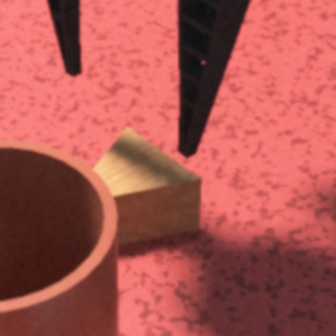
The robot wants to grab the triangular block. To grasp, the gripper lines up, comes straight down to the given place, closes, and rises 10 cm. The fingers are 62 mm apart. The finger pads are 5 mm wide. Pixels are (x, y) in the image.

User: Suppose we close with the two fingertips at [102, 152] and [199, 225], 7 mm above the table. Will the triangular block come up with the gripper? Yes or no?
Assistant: Yes
